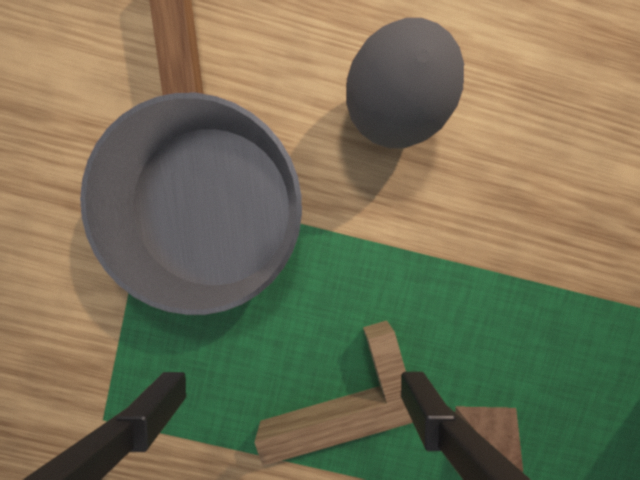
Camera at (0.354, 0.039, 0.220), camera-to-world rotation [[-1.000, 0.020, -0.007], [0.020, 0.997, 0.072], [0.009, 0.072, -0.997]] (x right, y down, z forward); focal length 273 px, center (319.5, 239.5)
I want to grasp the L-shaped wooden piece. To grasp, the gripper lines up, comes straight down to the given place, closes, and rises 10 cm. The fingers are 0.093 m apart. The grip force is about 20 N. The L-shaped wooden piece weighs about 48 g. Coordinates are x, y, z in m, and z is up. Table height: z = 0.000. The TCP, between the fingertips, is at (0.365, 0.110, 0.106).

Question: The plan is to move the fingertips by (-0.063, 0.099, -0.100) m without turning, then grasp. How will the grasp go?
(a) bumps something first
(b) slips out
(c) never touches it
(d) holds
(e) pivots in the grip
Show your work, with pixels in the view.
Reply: Open fingertips: (328, 425) and (439, 424)
Their height above the table: 0.006 m
Way in: a finger hits the L-shaped wooden piece at (315, 435).
Answer: a

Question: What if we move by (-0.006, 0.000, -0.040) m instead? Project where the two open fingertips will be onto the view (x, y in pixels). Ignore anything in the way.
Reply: (228, 343) and (389, 343)

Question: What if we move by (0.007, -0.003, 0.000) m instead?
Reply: (169, 379) and (384, 379)
